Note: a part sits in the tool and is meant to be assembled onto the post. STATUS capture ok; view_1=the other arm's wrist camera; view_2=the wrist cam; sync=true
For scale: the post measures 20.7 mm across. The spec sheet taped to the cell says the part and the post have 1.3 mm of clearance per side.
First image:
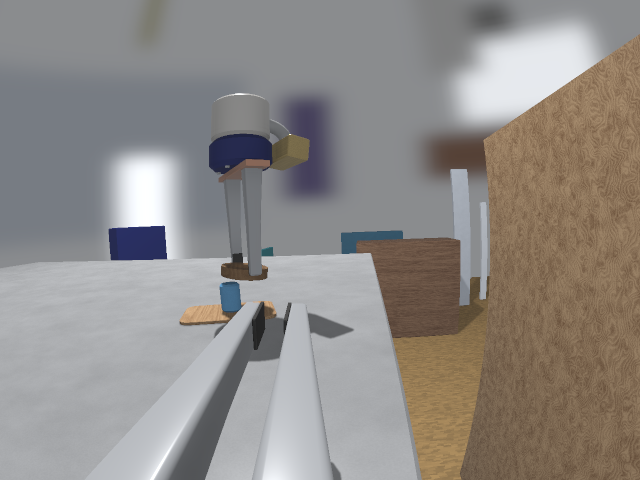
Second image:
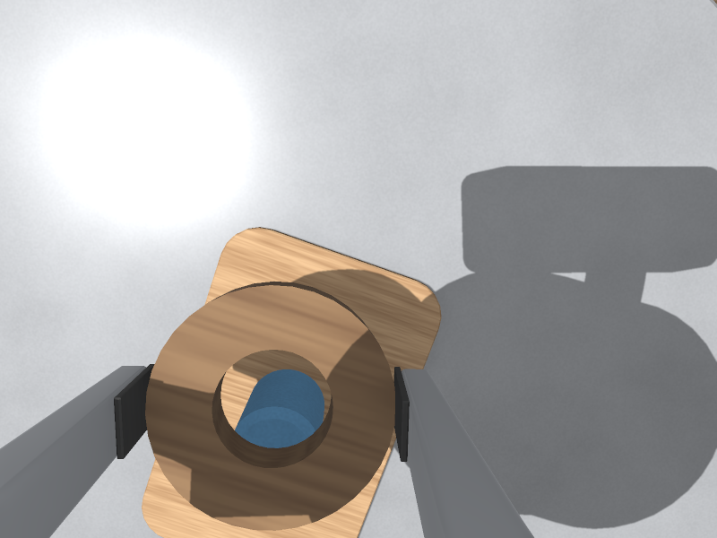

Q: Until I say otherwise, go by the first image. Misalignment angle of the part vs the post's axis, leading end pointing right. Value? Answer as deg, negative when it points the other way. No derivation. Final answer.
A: -7.4
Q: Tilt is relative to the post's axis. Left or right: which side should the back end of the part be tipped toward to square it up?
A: Left
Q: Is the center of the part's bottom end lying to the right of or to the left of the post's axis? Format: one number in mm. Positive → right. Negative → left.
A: 16.1
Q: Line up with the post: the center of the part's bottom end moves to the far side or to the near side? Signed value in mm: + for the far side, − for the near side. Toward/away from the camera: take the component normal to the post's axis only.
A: -3.4
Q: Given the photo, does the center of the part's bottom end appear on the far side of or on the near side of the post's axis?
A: far side
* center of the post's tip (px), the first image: (229, 283)
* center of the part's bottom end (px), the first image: (244, 276)
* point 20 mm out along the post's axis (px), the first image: (227, 263)
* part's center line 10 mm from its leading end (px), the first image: (244, 266)
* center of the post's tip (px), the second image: (274, 453)
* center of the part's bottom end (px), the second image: (276, 394)
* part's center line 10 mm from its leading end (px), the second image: (273, 408)
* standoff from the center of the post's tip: 5.5 mm
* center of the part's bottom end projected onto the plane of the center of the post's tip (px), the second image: (279, 384)
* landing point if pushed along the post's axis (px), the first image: (244, 281)
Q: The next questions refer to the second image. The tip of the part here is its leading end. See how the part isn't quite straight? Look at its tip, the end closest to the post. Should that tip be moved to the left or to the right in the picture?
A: Right
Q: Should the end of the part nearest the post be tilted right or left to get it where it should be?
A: right
